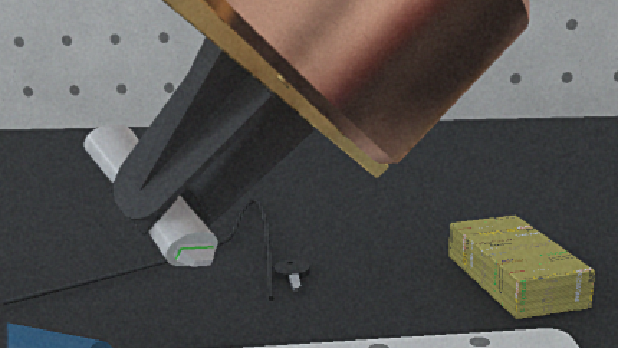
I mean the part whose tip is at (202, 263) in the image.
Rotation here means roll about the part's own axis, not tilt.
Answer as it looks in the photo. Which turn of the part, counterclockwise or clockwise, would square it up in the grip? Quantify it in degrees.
24° clockwise

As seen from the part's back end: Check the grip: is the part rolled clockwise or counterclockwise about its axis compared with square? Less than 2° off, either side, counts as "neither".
Clockwise

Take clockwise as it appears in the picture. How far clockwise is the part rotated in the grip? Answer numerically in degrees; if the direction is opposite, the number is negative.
-24
